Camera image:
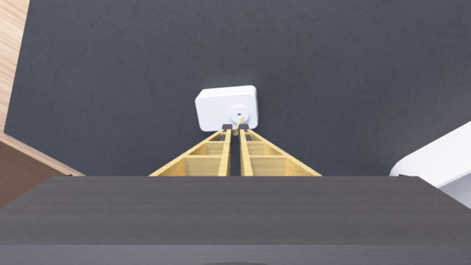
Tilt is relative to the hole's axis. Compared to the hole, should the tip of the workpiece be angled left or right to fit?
Left.
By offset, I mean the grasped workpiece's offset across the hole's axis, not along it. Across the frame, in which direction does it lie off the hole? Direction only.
right
